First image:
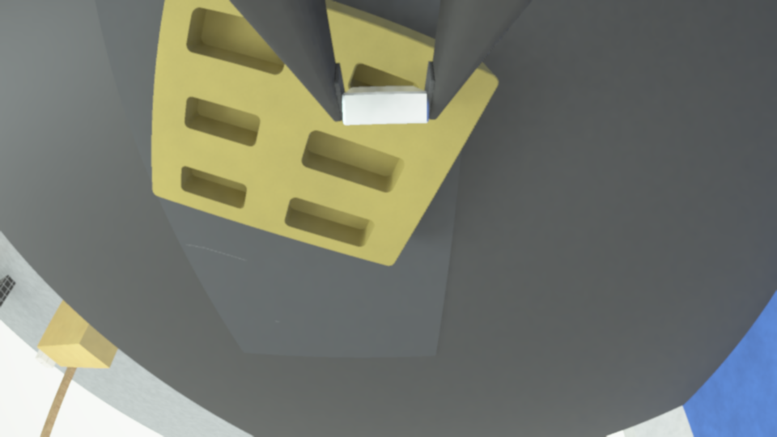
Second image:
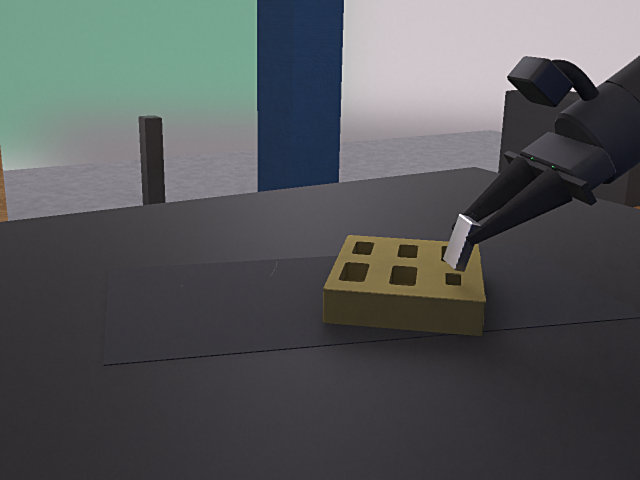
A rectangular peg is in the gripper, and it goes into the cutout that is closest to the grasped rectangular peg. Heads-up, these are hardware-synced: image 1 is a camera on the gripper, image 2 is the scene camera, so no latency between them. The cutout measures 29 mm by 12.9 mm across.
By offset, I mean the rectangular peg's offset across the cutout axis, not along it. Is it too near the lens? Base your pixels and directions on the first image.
No
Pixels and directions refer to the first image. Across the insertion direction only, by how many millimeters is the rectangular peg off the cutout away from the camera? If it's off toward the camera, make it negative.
+1.1 mm
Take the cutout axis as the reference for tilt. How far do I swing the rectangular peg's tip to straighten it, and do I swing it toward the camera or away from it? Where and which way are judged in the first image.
16°, toward the camera
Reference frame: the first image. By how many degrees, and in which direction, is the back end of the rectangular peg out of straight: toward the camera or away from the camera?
16°, toward the camera
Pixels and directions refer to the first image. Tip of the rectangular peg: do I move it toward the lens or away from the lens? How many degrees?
Toward the lens, 16°
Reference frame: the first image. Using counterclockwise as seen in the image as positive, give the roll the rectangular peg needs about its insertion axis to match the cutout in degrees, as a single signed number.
-23
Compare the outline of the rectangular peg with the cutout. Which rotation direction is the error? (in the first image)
Counterclockwise
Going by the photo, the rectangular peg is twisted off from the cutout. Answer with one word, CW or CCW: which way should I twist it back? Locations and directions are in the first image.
CW
